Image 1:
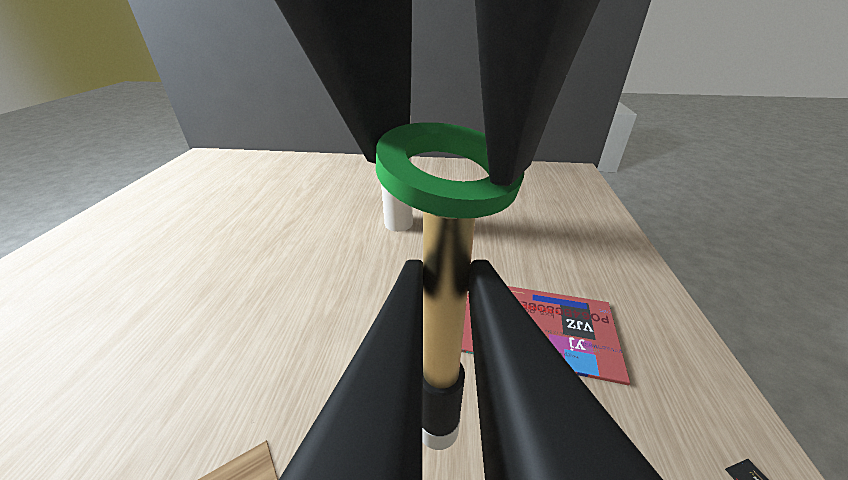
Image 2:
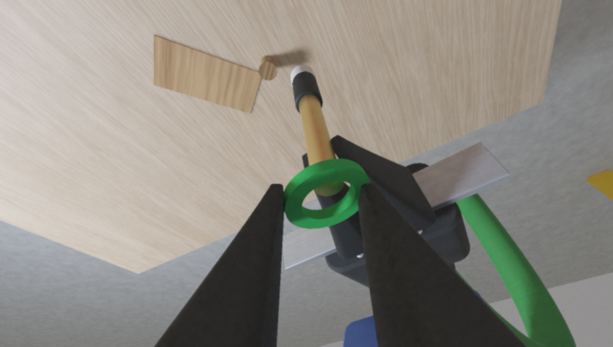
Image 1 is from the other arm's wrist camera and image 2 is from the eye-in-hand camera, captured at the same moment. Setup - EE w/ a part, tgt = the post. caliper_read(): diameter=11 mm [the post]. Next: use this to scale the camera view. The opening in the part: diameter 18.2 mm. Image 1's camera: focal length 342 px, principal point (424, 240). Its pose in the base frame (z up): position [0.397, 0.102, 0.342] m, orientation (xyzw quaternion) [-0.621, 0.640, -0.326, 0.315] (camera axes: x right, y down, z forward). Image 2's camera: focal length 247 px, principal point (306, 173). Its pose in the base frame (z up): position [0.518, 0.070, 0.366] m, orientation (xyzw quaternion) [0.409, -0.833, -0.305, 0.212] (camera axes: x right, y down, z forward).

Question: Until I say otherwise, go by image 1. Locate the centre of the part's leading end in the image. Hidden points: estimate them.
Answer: (447, 173)
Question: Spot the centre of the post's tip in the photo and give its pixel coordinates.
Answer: (449, 203)
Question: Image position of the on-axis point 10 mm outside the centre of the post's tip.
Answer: (452, 157)
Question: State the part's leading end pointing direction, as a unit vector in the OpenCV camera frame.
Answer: [-0.14, 0.73, 0.67]
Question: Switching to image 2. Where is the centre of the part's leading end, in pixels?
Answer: (324, 191)
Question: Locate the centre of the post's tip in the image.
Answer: (328, 185)
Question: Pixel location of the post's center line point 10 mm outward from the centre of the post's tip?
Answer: (333, 207)
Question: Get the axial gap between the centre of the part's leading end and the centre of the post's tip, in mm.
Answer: 5.0
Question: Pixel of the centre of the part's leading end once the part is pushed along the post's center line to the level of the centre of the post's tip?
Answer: (322, 181)
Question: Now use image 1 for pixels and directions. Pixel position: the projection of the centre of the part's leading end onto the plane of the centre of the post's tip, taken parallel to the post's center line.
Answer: (446, 195)
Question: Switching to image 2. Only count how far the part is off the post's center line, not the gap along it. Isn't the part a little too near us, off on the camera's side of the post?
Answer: Yes
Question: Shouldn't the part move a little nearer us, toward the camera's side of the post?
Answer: No
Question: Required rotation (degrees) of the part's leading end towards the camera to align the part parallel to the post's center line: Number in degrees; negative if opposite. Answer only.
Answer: -3
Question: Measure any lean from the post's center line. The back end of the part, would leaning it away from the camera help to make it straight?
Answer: No
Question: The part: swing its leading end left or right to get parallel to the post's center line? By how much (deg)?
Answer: 10° right
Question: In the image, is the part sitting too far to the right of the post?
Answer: No
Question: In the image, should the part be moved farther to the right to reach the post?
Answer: Yes
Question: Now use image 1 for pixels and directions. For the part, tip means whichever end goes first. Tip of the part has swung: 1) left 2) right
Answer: 1
